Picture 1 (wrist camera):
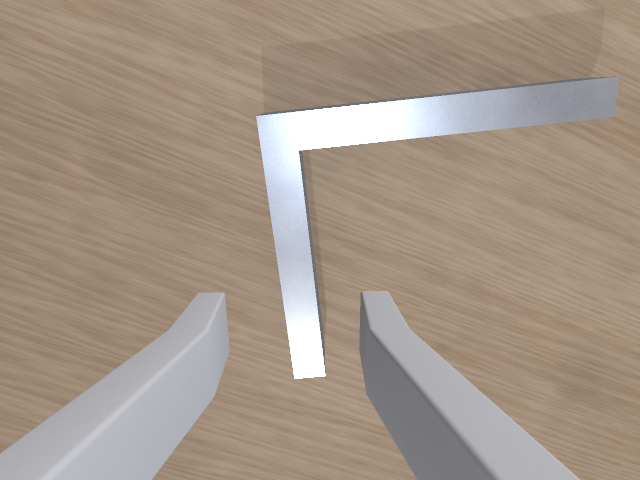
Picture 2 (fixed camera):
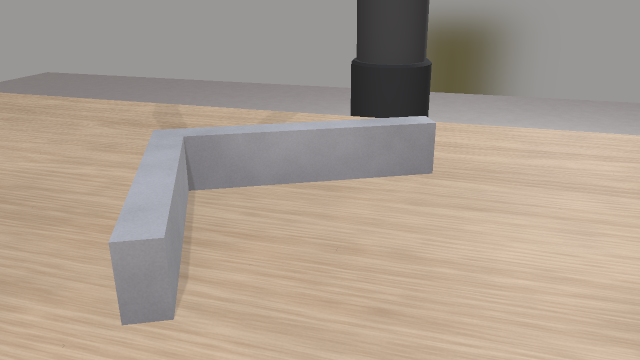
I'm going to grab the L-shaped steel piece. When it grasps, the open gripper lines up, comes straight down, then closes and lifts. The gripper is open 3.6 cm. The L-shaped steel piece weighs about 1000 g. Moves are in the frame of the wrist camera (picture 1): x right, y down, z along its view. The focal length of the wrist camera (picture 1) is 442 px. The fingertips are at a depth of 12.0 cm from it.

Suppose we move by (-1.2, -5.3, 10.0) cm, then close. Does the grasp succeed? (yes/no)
yes

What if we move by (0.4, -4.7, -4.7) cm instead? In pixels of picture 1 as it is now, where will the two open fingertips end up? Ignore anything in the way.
(194, 95) and (412, 93)

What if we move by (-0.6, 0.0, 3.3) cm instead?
(228, 305) and (332, 304)

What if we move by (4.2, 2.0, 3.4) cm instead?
(366, 363) and (469, 362)

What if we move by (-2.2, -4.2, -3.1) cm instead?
(85, 142) and (264, 140)

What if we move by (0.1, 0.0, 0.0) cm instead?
(232, 323) and (364, 322)

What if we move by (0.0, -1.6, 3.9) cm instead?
(250, 257) and (350, 256)

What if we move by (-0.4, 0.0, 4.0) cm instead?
(238, 302) and (337, 301)

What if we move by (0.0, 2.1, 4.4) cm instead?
(252, 357) and (349, 356)
